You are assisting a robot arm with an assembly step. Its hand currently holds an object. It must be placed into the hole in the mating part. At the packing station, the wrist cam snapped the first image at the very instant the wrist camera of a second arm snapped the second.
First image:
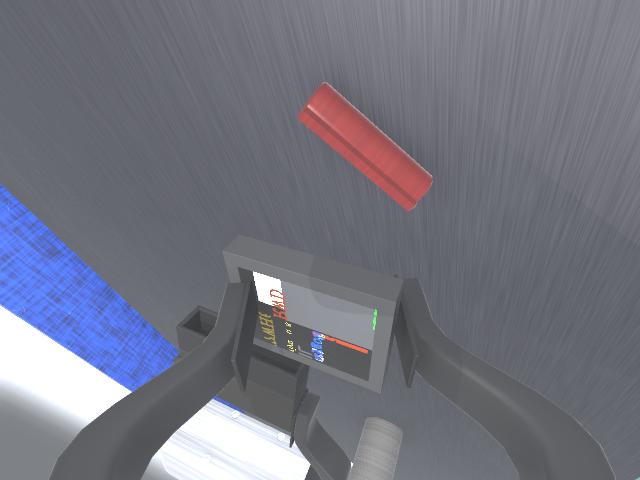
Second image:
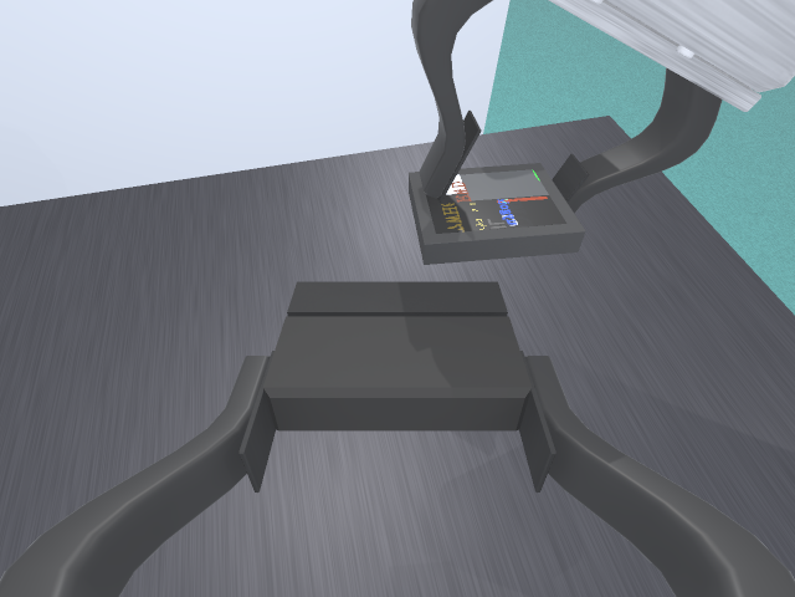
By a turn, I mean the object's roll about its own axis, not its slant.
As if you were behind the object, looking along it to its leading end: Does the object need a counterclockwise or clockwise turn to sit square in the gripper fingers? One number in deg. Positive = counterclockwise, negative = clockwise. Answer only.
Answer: 24.6
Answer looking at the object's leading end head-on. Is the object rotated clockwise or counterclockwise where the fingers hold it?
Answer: Counterclockwise
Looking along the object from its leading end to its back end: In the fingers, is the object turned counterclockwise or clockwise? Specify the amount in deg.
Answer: 24.6° counterclockwise
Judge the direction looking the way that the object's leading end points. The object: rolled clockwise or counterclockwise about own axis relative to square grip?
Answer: Clockwise
